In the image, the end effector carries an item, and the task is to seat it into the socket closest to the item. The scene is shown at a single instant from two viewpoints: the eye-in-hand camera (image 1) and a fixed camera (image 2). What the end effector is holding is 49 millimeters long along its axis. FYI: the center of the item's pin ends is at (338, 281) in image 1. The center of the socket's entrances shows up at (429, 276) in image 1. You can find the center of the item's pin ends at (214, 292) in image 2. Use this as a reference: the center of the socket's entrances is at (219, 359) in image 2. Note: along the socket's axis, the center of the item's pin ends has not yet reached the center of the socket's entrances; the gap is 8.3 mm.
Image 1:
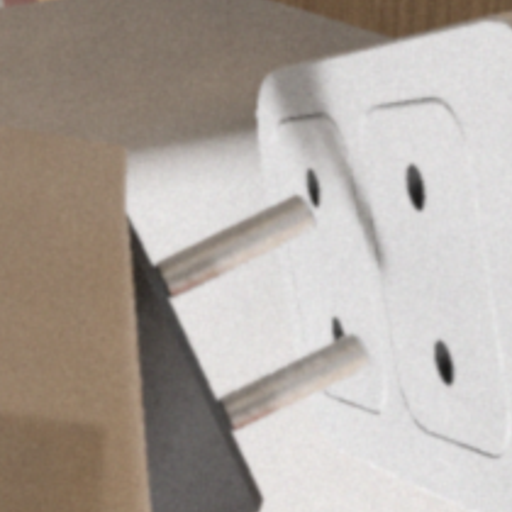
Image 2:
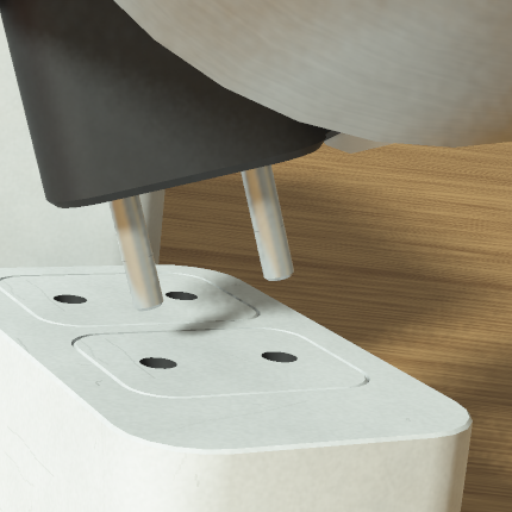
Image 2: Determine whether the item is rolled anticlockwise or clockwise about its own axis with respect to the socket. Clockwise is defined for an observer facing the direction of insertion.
clockwise
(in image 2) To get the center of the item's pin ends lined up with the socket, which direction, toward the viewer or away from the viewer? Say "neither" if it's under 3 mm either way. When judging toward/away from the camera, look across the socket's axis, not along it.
toward
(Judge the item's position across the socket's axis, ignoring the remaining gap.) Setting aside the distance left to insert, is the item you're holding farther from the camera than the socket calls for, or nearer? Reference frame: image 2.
Farther
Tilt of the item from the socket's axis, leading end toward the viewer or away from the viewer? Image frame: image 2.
toward
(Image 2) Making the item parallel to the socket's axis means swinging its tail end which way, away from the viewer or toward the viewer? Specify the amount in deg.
2 degrees toward
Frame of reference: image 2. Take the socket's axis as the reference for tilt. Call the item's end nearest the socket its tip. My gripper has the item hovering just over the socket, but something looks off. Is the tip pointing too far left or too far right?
Too far right.
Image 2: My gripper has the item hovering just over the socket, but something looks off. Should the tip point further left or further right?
Further left.
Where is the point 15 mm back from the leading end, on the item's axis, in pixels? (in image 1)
(213, 341)
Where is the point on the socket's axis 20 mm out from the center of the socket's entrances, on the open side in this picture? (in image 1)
(251, 315)
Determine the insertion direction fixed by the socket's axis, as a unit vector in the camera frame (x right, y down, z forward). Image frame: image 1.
[0.96, -0.21, 0.19]
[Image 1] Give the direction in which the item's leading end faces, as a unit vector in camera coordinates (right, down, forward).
[0.90, -0.44, -0.02]
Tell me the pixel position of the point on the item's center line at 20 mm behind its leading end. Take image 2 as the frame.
(183, 155)
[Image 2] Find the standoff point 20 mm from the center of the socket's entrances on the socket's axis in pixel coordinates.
(233, 220)
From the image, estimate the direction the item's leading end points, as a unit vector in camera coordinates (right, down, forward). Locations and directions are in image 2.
[0.21, 0.96, 0.20]
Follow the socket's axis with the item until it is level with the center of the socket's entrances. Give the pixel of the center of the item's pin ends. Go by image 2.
(209, 348)
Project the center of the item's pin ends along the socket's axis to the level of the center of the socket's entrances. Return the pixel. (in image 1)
(409, 265)
